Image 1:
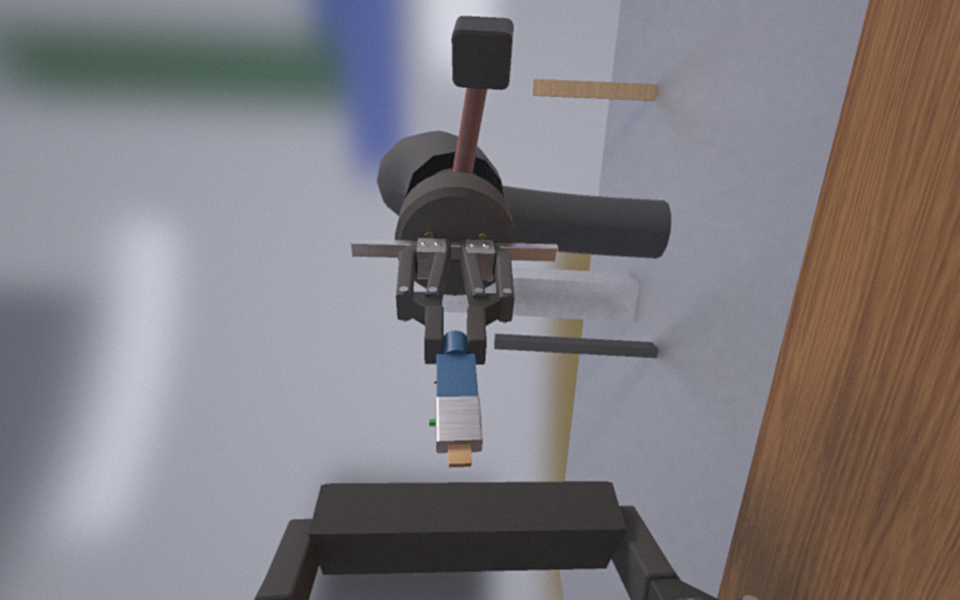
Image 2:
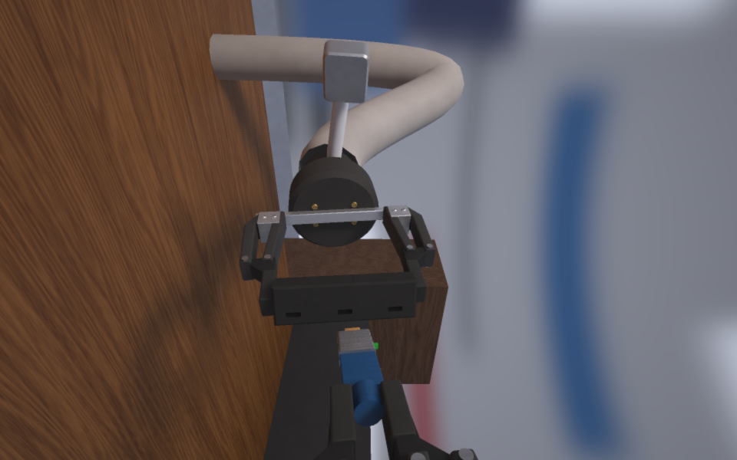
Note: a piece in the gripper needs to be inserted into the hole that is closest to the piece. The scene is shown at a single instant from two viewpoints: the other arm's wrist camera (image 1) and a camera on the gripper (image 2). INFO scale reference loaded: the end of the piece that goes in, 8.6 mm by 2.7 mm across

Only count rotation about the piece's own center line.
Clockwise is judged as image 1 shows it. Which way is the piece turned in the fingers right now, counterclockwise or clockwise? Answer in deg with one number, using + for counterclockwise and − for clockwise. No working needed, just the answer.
0.0
